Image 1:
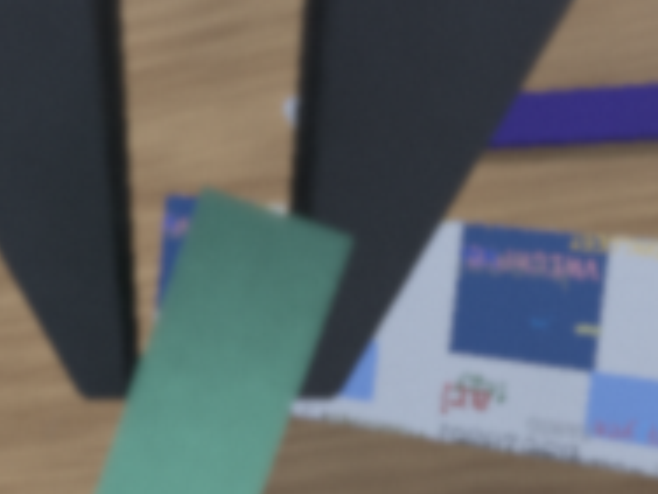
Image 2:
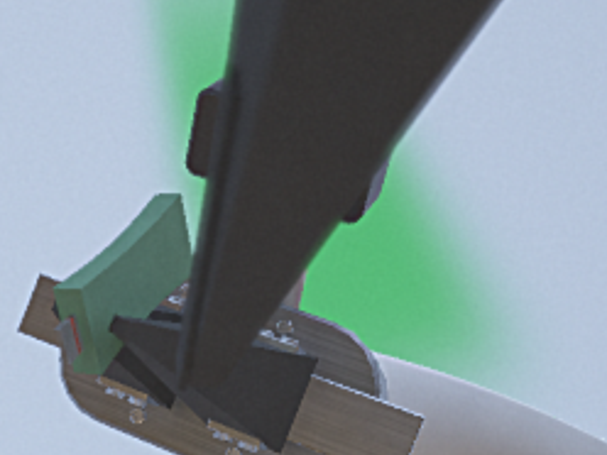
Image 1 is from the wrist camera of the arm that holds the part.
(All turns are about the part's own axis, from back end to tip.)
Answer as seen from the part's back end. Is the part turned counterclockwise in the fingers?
No
